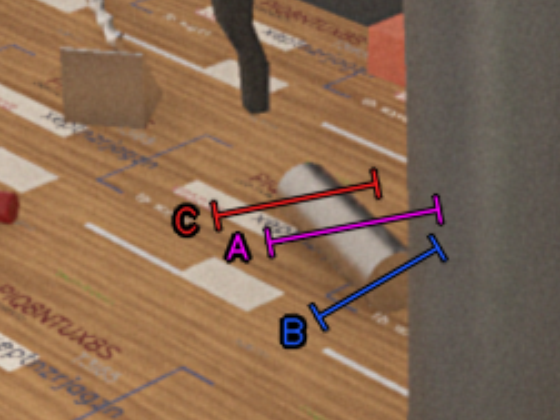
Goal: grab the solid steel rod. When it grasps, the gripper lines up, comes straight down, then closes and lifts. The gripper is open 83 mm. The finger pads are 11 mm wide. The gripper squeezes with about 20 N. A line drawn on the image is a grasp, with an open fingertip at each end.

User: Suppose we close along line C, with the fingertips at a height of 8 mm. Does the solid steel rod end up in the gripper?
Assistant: No.
